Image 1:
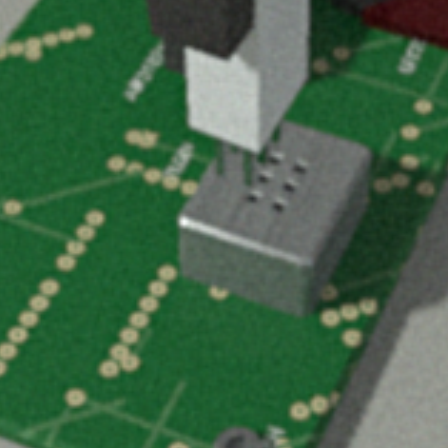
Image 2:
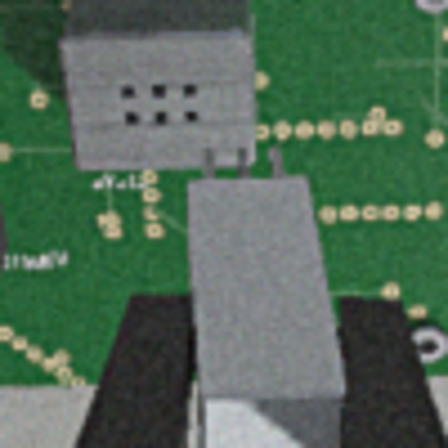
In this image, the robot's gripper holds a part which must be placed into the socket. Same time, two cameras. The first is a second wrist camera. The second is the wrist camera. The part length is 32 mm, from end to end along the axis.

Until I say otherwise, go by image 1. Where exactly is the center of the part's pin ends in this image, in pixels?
[249, 155]
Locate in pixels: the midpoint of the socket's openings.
[276, 181]
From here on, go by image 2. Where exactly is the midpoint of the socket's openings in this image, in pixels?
[159, 105]
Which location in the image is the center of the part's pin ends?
[241, 166]
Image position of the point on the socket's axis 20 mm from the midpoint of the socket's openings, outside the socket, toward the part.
[139, 241]
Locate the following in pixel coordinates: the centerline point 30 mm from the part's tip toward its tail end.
[271, 417]
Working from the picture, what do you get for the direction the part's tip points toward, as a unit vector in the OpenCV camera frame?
[-0.08, -0.51, 0.85]
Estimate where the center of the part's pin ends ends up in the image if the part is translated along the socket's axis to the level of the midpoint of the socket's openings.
[244, 98]
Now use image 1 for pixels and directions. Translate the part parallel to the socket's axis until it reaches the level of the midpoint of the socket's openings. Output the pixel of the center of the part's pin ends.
[249, 238]
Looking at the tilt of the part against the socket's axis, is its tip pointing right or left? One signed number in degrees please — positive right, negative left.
1
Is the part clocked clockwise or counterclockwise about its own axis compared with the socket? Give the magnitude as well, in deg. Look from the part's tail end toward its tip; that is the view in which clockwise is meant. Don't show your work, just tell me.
clockwise, 3°
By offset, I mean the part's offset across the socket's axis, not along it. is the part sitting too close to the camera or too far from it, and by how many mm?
too close to the camera, 7 mm
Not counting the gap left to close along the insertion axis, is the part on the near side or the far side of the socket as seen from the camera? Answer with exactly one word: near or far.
near
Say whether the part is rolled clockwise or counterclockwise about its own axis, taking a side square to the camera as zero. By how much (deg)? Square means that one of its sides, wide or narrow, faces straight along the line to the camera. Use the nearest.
clockwise, 27°
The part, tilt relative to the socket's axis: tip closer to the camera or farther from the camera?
farther
